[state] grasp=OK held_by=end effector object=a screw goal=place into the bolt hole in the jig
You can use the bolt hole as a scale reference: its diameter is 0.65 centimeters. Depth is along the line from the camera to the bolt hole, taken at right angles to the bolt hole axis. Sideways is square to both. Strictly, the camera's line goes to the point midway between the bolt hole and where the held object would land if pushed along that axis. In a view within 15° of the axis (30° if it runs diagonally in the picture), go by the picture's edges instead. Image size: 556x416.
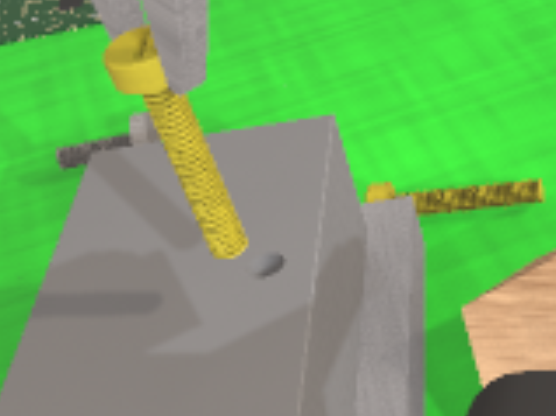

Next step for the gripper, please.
Tilt the screw's tail end 2° right and 2° away from the camera, pivoting on its tip. Shift the screw 4.4 mm right and 8.7 mm away from the camera. Then guide it straight in.
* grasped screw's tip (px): (230, 247)
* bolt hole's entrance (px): (265, 265)
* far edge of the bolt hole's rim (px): (261, 254)
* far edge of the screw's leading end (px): (226, 237)
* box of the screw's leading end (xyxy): [212, 235, 248, 260]
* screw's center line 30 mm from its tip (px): (165, 98)
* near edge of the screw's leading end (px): (233, 258)
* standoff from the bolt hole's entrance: 12.1 mm
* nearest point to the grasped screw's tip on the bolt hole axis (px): (246, 210)
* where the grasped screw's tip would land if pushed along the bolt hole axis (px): (250, 303)
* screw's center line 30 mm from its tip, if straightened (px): (172, 92)
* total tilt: 3°
